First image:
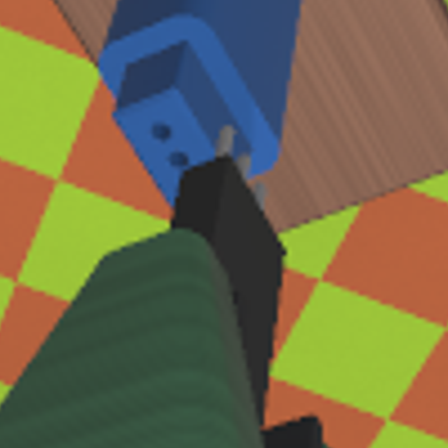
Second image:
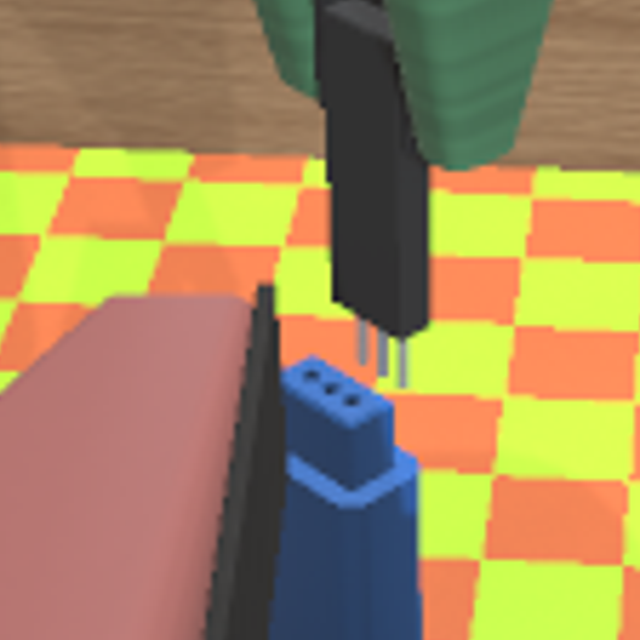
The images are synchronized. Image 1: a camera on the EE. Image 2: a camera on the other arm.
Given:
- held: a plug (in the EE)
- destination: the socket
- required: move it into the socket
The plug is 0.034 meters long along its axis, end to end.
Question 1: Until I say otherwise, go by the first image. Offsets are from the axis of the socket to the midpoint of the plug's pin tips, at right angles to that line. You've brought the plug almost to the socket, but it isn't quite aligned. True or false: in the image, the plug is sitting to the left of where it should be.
False
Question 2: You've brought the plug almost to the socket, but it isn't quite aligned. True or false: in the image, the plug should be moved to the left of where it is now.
True
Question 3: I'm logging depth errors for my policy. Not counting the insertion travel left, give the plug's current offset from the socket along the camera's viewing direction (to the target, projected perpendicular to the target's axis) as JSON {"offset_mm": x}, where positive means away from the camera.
{"offset_mm": -1.3}
